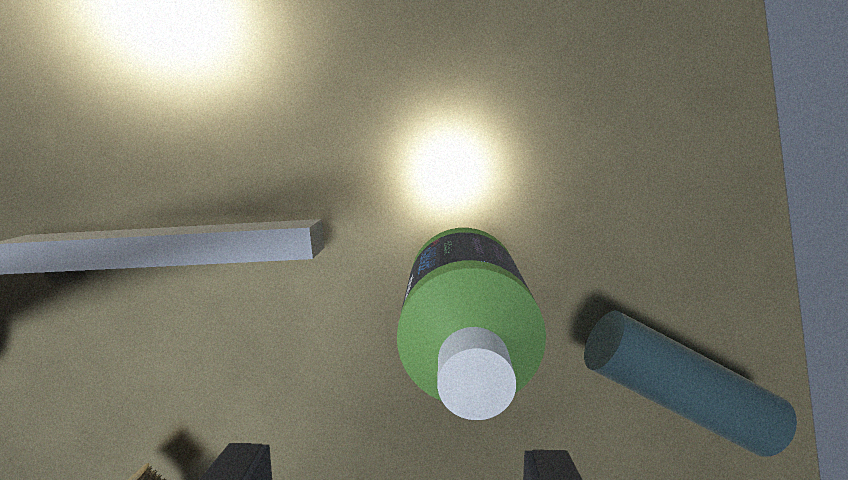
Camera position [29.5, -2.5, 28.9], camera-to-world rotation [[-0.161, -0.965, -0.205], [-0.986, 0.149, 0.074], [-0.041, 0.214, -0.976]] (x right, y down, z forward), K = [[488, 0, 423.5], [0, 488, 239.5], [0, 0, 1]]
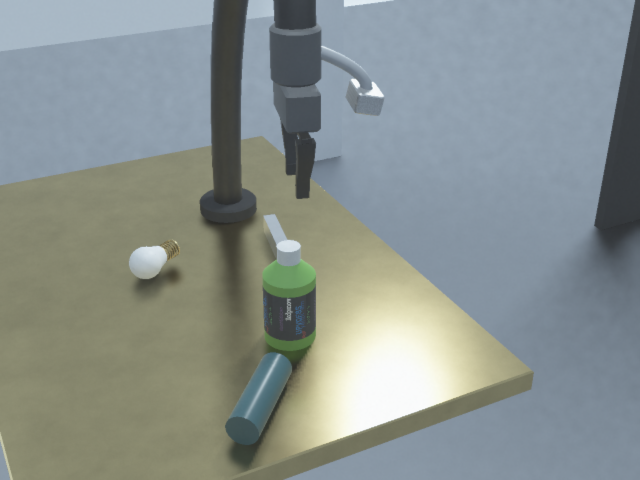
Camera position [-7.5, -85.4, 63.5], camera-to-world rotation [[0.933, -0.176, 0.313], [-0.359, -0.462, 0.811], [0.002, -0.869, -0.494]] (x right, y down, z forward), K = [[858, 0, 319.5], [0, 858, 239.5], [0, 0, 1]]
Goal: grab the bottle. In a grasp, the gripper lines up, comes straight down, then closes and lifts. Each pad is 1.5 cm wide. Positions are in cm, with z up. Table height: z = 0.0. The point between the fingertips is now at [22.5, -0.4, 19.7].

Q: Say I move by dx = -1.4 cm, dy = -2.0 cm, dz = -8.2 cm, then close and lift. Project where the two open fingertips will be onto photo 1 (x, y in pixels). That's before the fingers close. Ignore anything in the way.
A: [403, 353] and [545, 356]

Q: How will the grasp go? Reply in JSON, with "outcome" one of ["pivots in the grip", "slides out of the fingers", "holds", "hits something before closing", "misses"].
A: {"outcome": "holds"}

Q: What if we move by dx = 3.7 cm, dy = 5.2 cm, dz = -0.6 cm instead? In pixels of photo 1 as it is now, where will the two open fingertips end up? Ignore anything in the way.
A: [19, 335] and [258, 338]

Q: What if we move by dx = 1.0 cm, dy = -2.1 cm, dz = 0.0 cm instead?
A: [360, 423] and [621, 428]

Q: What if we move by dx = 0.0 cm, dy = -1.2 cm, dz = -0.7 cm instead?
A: [333, 446] and [570, 451]
